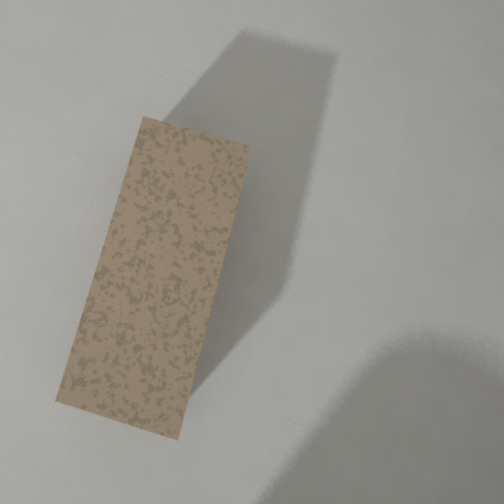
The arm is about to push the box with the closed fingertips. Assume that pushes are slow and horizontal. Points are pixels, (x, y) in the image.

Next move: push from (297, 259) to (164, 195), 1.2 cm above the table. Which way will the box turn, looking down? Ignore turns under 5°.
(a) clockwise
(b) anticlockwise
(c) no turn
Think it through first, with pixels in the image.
In the image, it goes mostly left.
The center of mass is at (156, 271).
The push's line passes above the center of mass.
Pushing left, above the center of mass, turns it counterclockwise.
Answer: b
